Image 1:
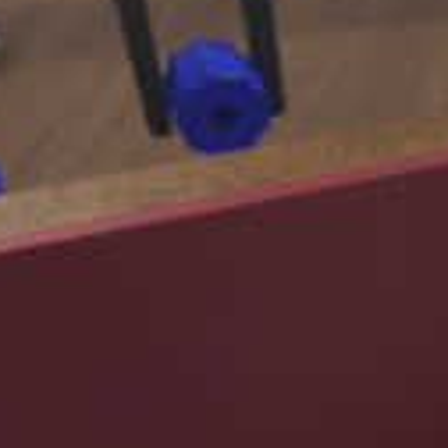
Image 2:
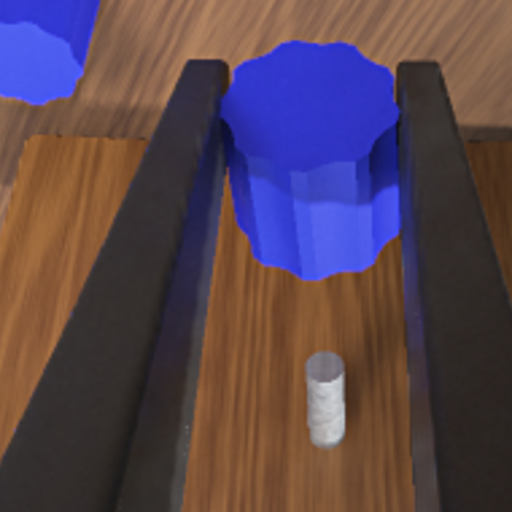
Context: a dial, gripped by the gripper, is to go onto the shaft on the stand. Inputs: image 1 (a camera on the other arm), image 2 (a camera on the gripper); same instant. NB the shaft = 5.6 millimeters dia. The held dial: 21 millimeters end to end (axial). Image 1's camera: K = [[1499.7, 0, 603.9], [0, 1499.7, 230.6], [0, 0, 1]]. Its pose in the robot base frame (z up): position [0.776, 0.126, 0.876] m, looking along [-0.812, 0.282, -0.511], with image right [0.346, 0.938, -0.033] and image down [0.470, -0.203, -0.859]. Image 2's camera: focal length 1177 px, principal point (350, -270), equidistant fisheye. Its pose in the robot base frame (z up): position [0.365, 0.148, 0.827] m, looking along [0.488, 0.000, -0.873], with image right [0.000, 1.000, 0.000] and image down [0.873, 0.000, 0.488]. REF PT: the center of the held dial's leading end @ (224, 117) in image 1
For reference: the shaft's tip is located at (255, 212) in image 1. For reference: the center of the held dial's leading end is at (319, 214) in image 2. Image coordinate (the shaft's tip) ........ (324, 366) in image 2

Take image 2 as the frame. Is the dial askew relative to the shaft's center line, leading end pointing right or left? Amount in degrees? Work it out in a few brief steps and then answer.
Leading end at (319, 214)
20 mm back along its center line: (309, 106)
If it were straight, that would be at (316, 106)
The difference has a component of 6.7 px left
At about 9.1 px/mm, that's 6.7 / 9.1 = 0.7 mm
Its rear end leans asin(0.7 / 20) = 2° that way, so its leading end points right
Answer: right, 2°
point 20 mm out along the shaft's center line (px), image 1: (239, 165)
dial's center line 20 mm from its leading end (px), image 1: (208, 80)
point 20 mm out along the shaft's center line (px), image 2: (322, 295)
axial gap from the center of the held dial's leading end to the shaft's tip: 40.6 mm
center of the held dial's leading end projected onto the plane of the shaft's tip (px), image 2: (324, 375)
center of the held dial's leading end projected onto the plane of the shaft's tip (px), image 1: (254, 205)
